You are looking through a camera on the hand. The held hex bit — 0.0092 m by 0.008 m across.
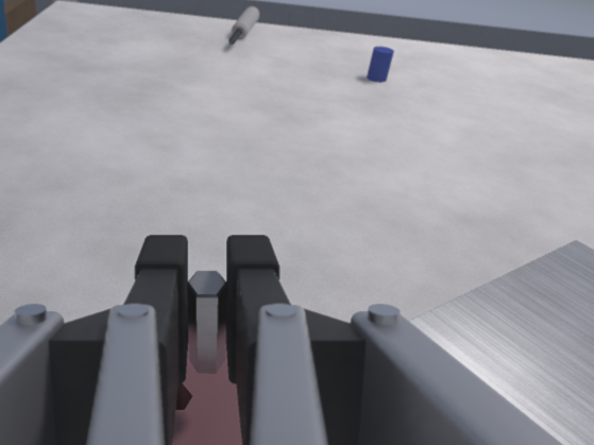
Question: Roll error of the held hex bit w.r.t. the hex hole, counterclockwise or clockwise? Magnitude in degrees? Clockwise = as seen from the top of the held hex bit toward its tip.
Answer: clockwise, 5°
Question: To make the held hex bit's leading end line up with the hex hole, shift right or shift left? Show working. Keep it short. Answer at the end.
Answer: Tip at (207, 361), hex hole at (174, 396)
Gap along the axis ≈ 13.4 mm
Pushed straight in, it lands at (203, 395)
Its miss has a component of 29.0 px right
Scale that way ≈ 3.73 px/mm
Offset = 29.0 / 3.73 = 7.8 mm
Answer: left
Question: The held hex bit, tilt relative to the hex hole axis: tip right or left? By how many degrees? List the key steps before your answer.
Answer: Tip at (207, 361)
30 mm back along its center line: (207, 283)
If it were straight, that would be at (217, 269)
The difference has a component of 9.3 px left
At about 4.47 px/mm, that's 9.3 / 4.47 = 2.1 mm
Its top leans asin(2.1 / 30) = 4° that way, so its tip points right
Answer: right, 4°
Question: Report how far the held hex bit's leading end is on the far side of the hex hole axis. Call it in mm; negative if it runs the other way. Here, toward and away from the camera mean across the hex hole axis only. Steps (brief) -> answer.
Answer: Tip at (207, 361), hex hole at (174, 396)
Gap along the axis ≈ 13.4 mm
Pushed straight in, it lands at (203, 395)
Its miss has a component of 3.5 px to the far side
Scale that way ≈ 2.98 px/mm
Offset = 3.5 / 2.98 = 1.2 mm
Answer: 1.2
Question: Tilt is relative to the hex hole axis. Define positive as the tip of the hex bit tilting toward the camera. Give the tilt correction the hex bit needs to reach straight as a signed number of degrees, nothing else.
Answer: 9
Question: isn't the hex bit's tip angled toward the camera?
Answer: no
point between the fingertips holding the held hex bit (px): (207, 289)
